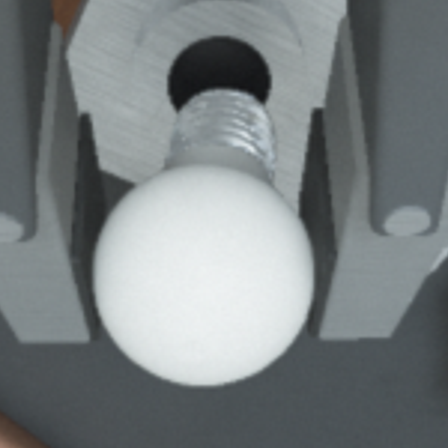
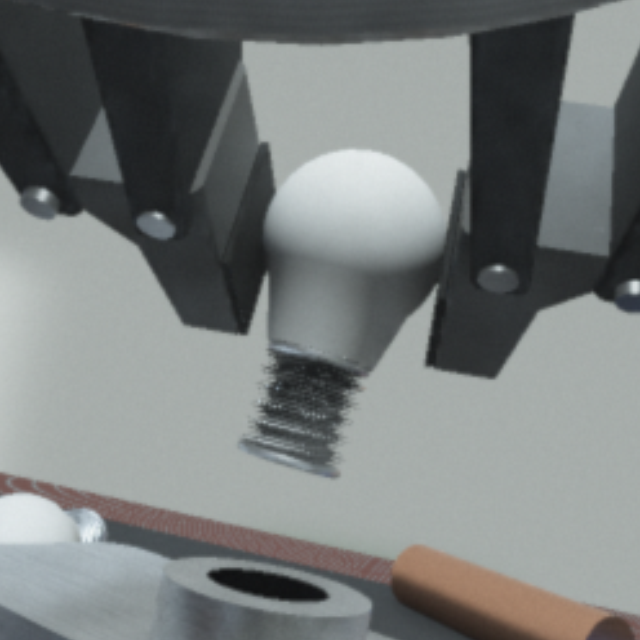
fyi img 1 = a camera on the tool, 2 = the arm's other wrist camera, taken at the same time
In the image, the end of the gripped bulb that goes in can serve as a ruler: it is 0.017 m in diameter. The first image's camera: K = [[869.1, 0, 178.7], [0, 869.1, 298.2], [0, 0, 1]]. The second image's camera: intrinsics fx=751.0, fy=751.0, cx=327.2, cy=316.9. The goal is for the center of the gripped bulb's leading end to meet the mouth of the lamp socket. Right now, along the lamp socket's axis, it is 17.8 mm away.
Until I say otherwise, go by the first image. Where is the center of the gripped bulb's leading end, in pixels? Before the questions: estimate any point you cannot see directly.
(224, 134)
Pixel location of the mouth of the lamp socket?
(219, 85)
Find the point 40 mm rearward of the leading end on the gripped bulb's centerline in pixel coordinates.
(199, 297)
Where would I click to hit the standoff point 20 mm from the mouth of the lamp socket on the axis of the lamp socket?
(221, 144)
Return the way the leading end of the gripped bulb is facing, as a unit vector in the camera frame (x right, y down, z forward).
[0.12, -0.66, 0.74]
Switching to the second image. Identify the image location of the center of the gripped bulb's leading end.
(287, 463)
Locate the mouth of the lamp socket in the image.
(268, 584)
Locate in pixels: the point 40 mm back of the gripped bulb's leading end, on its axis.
(362, 216)
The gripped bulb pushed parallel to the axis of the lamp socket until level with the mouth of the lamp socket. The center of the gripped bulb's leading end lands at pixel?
(264, 584)
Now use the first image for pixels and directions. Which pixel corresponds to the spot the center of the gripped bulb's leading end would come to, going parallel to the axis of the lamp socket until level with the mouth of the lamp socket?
(222, 82)
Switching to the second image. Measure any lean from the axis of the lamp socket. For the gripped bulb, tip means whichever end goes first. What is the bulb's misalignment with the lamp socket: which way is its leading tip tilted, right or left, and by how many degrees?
Left, 6.1 degrees
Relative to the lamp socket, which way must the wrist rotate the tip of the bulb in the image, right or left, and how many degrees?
Right, 6.1 degrees
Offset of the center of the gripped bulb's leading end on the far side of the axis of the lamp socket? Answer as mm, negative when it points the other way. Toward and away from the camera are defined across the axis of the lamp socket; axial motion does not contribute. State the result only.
-1
